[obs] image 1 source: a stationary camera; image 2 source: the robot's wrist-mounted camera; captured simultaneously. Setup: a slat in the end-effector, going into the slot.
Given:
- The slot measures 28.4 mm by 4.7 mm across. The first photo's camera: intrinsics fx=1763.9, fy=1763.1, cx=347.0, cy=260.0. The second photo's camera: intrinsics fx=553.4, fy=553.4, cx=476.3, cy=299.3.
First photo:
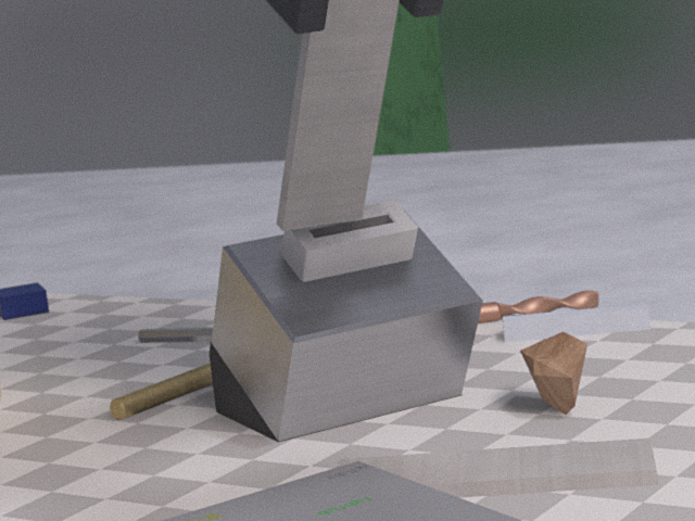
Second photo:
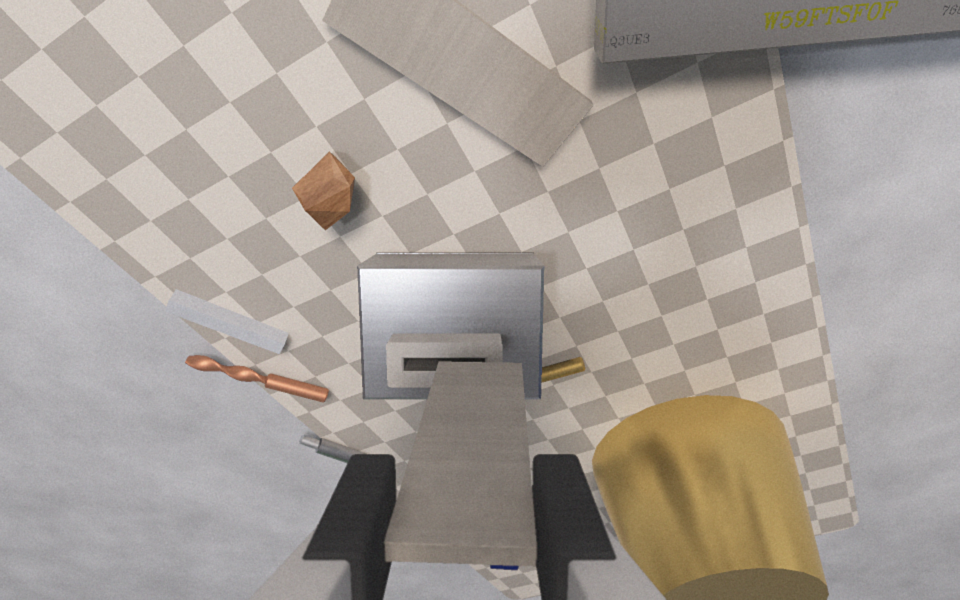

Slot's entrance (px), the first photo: [352, 224]
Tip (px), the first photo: [319, 221]
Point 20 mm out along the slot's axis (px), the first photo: [360, 172]
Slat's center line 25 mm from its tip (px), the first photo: [330, 150]
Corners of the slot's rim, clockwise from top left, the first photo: [308, 228], [387, 213], [394, 221], [315, 237]
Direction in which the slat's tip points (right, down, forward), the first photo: [-0.14, 0.85, 0.51]
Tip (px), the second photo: [480, 367]
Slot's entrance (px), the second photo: [444, 365]
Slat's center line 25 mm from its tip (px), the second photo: [476, 400]
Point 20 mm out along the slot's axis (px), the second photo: [440, 385]
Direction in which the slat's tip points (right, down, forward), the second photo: [0.05, -0.27, 0.96]
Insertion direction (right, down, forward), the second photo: [0.00, -0.19, 0.98]
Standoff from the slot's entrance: 3.9 mm
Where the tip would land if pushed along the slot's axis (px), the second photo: [480, 364]
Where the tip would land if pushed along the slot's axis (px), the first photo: [317, 232]

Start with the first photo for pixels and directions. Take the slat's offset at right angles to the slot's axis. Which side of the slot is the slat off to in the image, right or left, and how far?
Left, 10.2 mm

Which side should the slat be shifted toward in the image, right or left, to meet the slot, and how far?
Right, 10.2 mm

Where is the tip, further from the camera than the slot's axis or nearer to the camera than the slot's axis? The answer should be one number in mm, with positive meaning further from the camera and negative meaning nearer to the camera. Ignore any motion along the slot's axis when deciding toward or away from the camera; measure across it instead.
-6.9

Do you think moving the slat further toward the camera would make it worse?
Yes

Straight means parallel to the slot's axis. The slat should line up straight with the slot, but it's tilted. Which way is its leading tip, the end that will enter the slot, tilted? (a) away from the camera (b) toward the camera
b

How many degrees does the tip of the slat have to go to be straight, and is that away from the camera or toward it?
5°, away from the camera
